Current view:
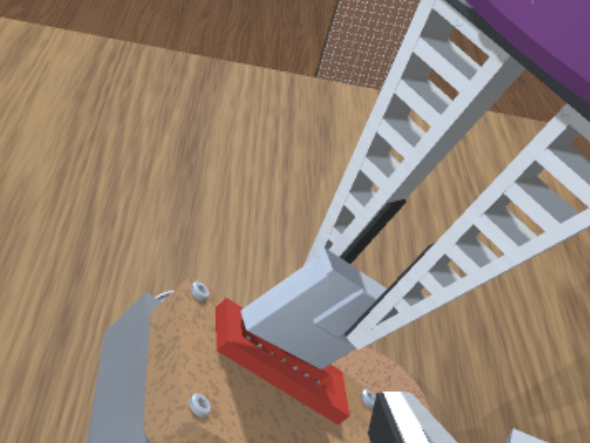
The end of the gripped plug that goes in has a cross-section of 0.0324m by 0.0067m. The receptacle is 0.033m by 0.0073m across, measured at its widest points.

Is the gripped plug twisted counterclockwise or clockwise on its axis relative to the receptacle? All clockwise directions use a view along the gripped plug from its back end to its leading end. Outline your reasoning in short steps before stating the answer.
Across its leading end, its midline runs from (278, 331) to (285, 351)
Matched to the receptacle, that would run from (281, 332) to (282, 350)
So it's rolled about 16° counterclockwise
Answer: counterclockwise
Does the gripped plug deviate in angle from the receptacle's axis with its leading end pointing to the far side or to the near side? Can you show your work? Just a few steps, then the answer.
Leading end at (281, 341)
20 mm back along its center line: (343, 300)
If it were straight, that would be at (337, 296)
The difference has a component of 2.4 px to the far side
At about 1.61 px/mm, that's 2.4 / 1.61 = 1.5 mm
Its back end leans asin(1.5 / 20) = 4° that way, so its leading end points to the near side
Answer: near side
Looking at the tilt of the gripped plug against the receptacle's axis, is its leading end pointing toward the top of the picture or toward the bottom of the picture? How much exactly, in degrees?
5° up
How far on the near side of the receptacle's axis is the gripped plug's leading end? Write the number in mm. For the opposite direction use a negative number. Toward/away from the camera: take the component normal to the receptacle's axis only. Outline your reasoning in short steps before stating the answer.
Leading end at (281, 341), receptacle at (288, 356)
Gap along the axis ≈ 3.1 mm
Pushed straight in, it lands at (273, 347)
Its miss has a component of 5.5 px to the near side
Scale that way ≈ 1.79 px/mm
Offset = 5.5 / 1.79 = 3.1 mm
Answer: 3.1
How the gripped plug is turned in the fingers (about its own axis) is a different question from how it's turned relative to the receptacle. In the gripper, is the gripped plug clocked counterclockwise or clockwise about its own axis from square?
clockwise
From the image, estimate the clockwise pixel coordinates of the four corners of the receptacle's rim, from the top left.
(240, 318), (332, 375), (335, 395), (241, 336)
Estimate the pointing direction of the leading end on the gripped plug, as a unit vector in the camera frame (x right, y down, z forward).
[-0.67, 0.53, 0.51]
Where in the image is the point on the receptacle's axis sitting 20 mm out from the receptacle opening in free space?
(343, 313)
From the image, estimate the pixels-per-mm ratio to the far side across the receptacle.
1.8
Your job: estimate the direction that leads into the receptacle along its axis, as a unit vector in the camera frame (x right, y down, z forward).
[-0.58, 0.59, 0.56]
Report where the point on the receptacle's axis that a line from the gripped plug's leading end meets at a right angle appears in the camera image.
(296, 350)
